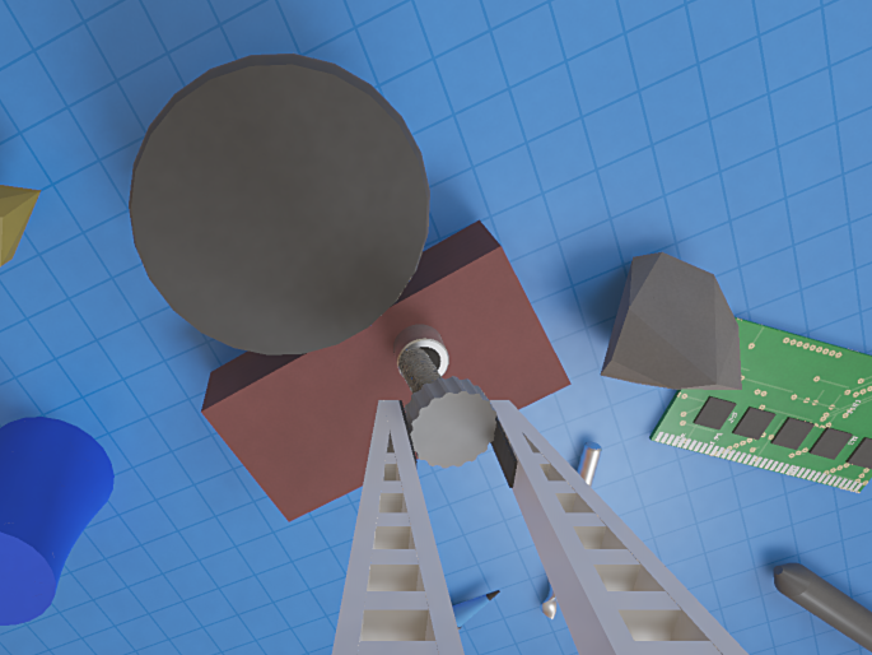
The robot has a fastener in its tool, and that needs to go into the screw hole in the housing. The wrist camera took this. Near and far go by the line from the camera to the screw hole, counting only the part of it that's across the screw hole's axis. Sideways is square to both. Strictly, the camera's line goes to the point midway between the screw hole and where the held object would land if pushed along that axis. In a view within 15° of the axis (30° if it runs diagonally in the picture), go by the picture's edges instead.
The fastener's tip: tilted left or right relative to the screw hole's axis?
left
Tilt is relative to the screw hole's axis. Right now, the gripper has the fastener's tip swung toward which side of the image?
Left
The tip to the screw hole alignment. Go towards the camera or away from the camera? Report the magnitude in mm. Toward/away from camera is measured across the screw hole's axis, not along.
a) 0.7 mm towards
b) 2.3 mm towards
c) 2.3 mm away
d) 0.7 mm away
c
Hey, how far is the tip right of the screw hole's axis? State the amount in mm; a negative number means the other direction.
-2.4
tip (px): (412, 361)
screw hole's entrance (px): (423, 362)
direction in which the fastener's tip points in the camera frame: [-0.12, -0.44, 0.89]
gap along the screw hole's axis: 1.7 mm
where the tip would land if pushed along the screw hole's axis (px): (411, 357)
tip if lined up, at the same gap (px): (424, 365)
